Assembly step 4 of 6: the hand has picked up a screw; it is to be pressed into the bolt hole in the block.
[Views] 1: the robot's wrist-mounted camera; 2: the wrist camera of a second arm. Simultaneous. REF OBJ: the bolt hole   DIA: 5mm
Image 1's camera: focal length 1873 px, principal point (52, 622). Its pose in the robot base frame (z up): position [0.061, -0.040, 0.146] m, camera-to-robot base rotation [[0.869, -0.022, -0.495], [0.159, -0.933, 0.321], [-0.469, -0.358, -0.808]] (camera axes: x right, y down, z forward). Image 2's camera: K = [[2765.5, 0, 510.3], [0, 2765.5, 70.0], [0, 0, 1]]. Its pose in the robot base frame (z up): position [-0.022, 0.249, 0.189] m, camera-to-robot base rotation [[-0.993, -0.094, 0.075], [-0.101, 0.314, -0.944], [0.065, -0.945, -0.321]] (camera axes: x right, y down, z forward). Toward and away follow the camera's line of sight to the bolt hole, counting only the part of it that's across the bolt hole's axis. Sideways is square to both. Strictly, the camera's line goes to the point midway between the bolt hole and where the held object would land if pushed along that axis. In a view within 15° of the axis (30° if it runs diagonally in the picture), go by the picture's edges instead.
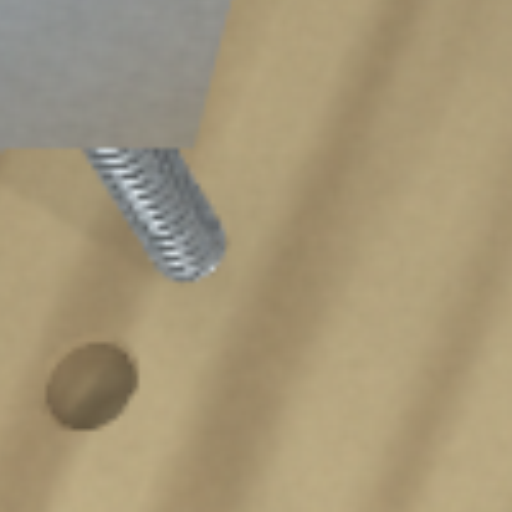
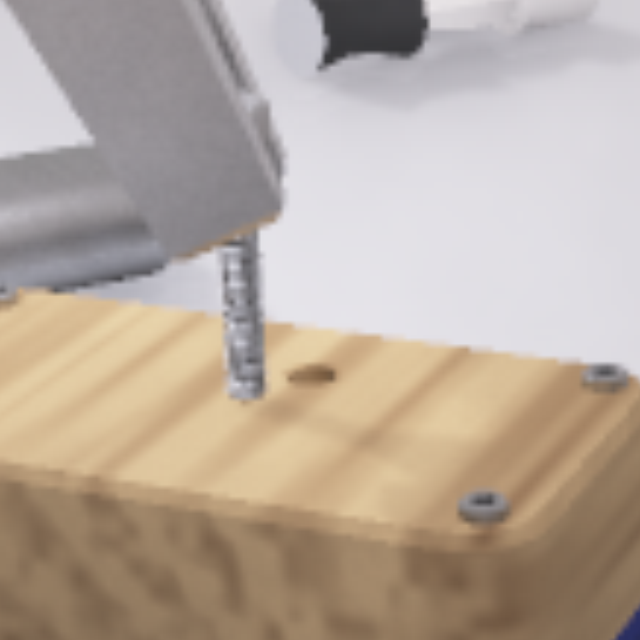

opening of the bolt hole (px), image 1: (87, 383)
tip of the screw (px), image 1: (192, 252)
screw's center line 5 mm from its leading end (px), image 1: (158, 196)
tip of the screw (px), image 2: (247, 392)
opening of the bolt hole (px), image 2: (311, 374)
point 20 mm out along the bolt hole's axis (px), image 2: (302, 182)
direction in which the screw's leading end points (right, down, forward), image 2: [0.02, 0.94, 0.33]
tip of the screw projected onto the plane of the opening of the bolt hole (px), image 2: (247, 400)
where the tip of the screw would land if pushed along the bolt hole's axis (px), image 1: (197, 260)
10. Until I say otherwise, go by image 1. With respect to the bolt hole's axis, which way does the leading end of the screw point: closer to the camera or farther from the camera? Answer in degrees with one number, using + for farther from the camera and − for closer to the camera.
-3
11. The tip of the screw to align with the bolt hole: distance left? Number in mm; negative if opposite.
8.3
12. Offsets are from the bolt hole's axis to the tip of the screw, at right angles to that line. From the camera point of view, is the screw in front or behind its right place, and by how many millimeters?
Behind, 2.0 mm
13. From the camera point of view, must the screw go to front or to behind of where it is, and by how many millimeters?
To front, 2.0 mm
